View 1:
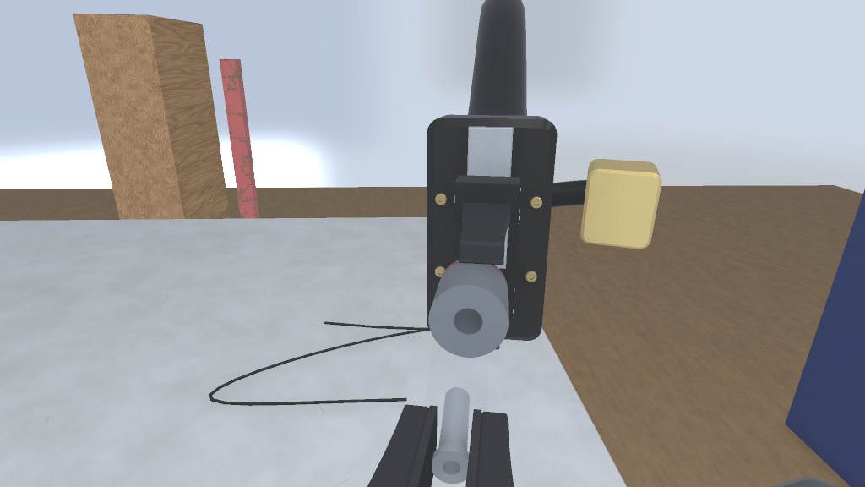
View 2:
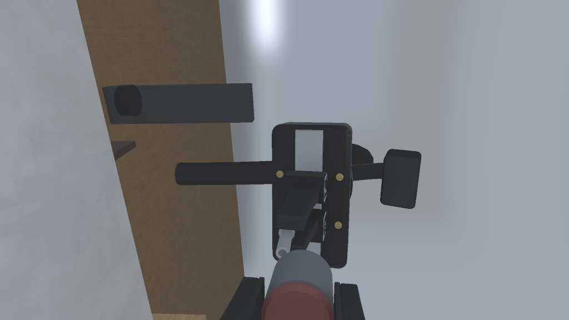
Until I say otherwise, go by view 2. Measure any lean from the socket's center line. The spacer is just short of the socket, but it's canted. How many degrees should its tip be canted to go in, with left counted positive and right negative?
+2°
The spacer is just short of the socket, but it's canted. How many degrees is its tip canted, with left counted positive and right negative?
-2°
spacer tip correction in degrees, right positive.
-2
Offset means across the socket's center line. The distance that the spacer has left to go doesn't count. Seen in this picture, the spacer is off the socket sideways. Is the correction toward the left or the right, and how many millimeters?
Toward the right, 10.1 mm
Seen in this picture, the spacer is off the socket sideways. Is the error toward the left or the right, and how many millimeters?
Toward the left, 10.1 mm
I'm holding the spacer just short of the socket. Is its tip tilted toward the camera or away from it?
Away from the camera.
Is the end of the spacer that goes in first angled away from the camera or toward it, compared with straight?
away
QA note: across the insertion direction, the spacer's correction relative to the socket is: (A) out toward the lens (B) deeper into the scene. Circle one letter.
A
